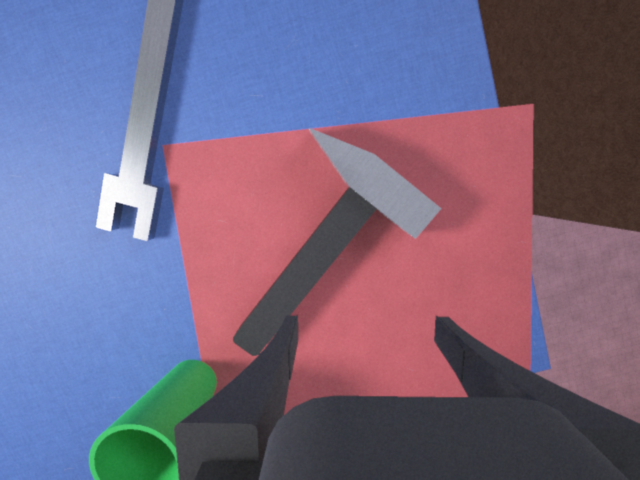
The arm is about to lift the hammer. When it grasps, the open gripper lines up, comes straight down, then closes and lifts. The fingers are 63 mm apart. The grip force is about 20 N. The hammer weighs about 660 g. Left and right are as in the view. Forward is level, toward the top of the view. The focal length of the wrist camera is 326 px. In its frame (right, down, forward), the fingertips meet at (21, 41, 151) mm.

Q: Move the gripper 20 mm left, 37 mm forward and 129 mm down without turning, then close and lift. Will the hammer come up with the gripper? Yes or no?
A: No

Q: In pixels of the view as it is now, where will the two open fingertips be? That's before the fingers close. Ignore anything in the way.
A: (288, 217) and (363, 217)

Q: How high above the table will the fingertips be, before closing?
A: 5 mm

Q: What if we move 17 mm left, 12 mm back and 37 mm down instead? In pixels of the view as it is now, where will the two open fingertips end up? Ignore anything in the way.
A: (275, 318) and (383, 319)

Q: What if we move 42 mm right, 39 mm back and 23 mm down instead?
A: (379, 375) and (494, 377)

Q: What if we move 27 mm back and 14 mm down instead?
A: (301, 364) and (422, 365)

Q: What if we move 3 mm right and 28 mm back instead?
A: (305, 382) and (437, 384)
